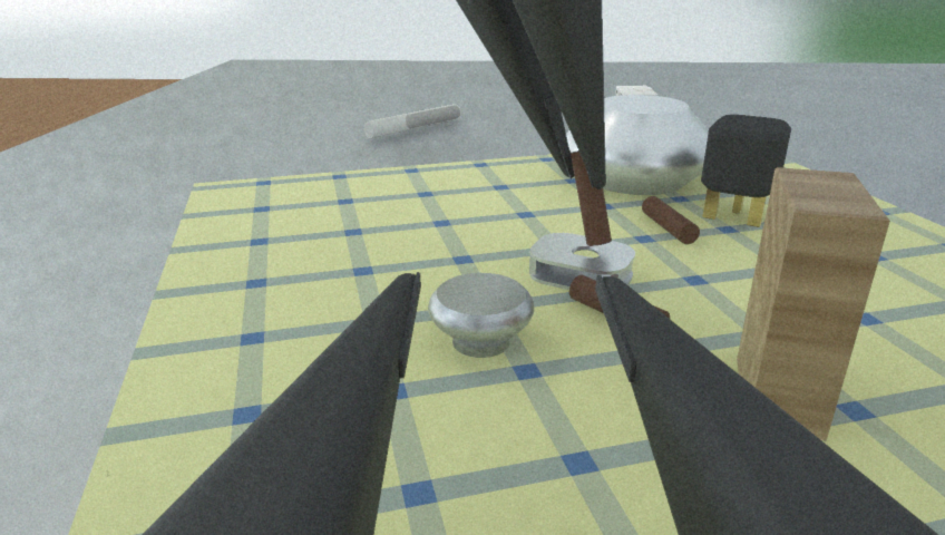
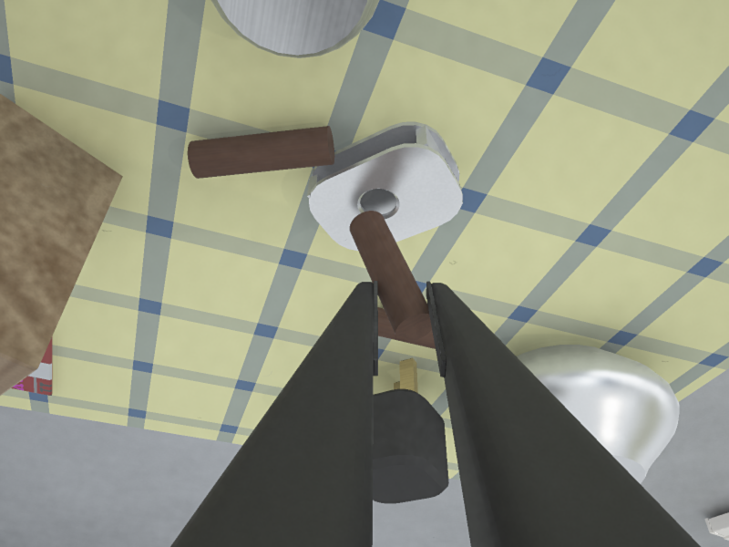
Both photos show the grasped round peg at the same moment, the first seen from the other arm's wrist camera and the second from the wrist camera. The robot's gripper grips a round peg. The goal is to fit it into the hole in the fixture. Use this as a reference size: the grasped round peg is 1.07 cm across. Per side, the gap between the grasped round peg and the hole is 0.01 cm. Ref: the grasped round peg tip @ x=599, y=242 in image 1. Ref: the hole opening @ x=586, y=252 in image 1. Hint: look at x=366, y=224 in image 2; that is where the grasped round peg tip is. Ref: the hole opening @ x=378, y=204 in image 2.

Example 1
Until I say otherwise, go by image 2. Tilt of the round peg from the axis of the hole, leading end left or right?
Left
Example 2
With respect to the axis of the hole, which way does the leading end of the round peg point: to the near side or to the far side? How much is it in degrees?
Far side, 1.4 deg
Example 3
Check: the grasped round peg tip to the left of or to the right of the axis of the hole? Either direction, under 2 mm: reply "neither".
Left
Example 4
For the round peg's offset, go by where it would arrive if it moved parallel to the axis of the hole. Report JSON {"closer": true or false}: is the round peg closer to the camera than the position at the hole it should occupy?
{"closer": false}
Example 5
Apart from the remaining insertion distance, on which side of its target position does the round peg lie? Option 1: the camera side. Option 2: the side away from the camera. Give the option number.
2
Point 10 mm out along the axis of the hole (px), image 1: x=587, y=230
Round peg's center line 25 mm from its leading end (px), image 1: x=589, y=185
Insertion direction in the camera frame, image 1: [0.01, 0.90, 0.44]
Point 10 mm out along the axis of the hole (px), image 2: x=378, y=228
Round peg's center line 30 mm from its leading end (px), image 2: x=402, y=299
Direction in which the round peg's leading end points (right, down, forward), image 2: [-0.30, -0.70, 0.65]
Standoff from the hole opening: 5 mm
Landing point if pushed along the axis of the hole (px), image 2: x=367, y=214
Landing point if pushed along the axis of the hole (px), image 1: x=598, y=252
